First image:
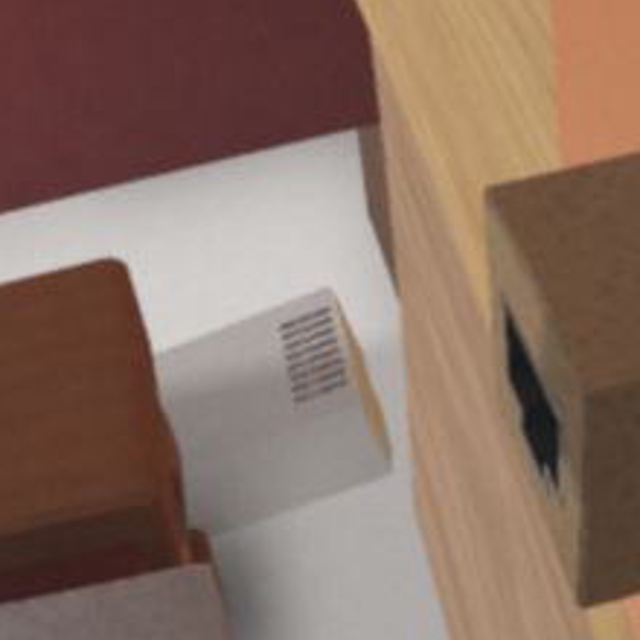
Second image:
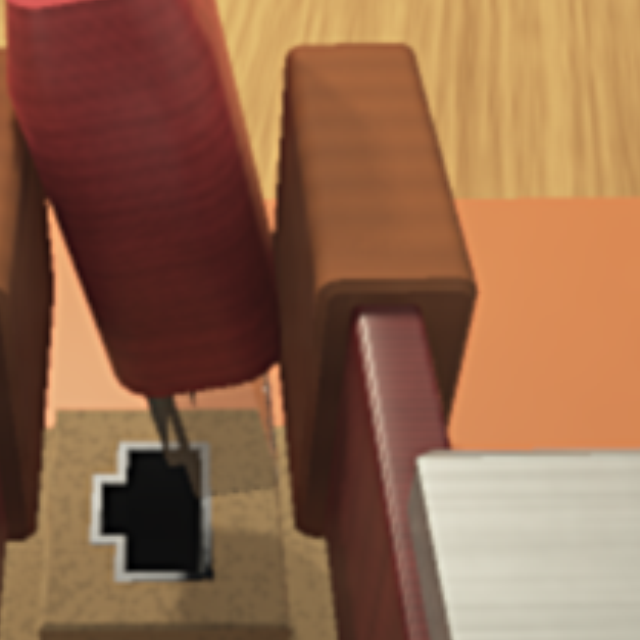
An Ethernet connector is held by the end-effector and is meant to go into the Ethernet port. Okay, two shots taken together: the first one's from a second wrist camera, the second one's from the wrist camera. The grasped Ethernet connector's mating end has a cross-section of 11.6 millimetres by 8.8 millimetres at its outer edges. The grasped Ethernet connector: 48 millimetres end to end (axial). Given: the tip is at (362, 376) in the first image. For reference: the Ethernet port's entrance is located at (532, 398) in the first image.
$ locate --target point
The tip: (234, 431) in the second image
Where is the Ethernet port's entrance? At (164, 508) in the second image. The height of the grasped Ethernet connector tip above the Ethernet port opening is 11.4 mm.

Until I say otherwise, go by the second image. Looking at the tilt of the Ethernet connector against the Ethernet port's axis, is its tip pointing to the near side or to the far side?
Near side
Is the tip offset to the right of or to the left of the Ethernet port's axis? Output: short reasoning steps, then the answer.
Tip at (234, 431), Ethernet port at (164, 508)
Gap along the axis ≈ 11.4 mm
Pushed straight in, it lands at (230, 510)
Its miss has a component of 66.6 px right
Scale that way ≈ 11.4 px/mm
Offset = 66.6 / 11.4 = 5.8 mm
Answer: Right
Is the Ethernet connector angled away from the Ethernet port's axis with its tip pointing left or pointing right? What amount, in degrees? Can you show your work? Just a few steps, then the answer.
Tip at (234, 431)
30 mm back along its center line: (153, 163)
If it were straight, that would be at (249, 166)
The difference has a component of 95.7 px left
At about 14.63 px/mm, that's 95.7 / 14.63 = 6.5 mm
Its back end leans asin(6.5 / 30) = 13° that way, so its tip points right
Answer: 13° right
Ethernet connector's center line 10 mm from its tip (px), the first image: (219, 429)
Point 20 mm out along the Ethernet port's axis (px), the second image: (163, 364)
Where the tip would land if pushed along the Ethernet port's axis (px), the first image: (532, 335)
